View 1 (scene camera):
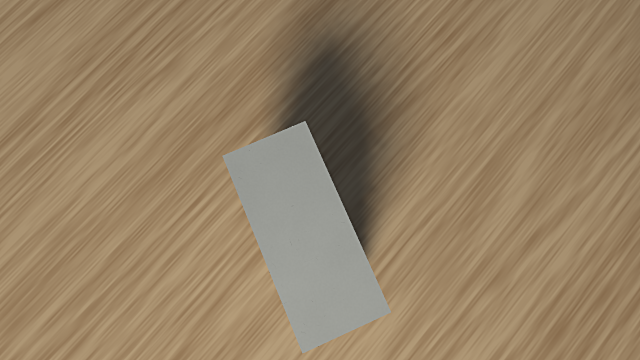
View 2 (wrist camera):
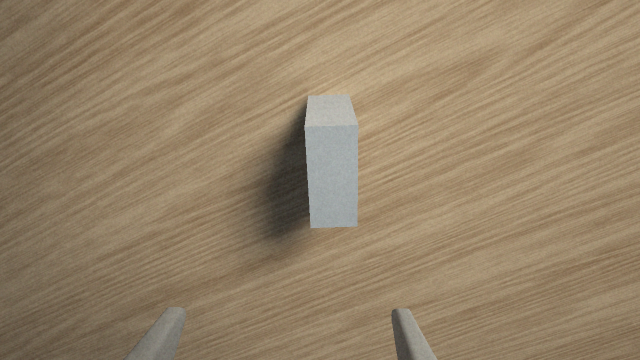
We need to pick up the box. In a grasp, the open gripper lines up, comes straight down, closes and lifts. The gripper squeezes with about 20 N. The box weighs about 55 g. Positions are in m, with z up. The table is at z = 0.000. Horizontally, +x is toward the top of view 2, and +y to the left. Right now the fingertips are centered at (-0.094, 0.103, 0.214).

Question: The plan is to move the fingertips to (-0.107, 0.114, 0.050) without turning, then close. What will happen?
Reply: A finger hits the box on the way in.
